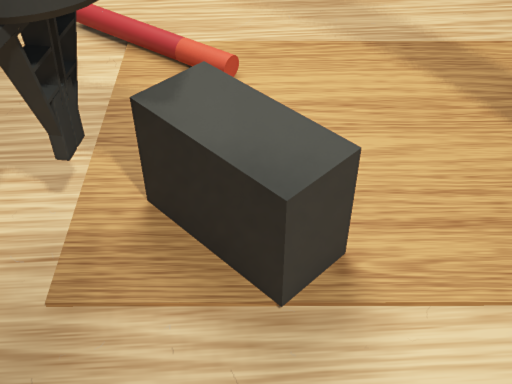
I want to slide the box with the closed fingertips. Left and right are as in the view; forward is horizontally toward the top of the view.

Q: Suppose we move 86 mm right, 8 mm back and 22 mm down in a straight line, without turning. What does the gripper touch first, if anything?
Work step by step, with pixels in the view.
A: Path of the gripper's tip: (70, 147) to (262, 195)
Height above the table: 39 mm to 17 mm
After 25 mm, a finger hits the box at (130, 97).
Answer: The box
